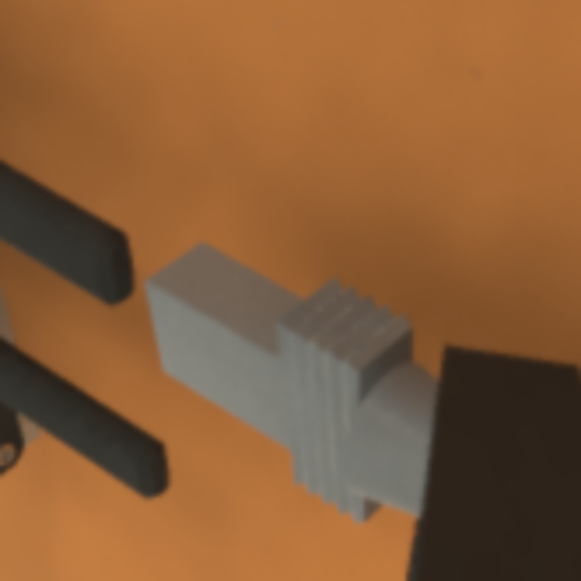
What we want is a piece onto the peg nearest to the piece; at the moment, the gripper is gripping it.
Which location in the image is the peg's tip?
(123, 273)

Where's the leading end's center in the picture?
(182, 307)

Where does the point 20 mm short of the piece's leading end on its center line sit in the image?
(301, 378)

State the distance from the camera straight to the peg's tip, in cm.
16.9 cm

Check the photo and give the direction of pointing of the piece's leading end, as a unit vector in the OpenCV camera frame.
[-0.81, -0.48, 0.33]

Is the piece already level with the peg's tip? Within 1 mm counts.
no

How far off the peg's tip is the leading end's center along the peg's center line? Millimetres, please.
8.3 mm

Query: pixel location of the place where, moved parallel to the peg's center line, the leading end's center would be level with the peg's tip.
(135, 279)

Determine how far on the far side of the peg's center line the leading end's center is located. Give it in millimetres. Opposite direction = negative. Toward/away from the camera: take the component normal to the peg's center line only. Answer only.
2.7

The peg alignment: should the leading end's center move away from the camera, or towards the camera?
towards

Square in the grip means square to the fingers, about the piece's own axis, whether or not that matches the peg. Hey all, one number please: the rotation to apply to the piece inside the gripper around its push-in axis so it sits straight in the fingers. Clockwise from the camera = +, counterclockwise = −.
17.8°

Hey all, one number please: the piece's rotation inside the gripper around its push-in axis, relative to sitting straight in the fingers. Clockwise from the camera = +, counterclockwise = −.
-17.8°

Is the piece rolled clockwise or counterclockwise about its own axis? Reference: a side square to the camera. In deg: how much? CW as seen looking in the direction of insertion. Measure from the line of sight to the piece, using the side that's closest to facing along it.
35.1° clockwise

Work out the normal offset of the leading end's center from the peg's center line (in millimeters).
2.7
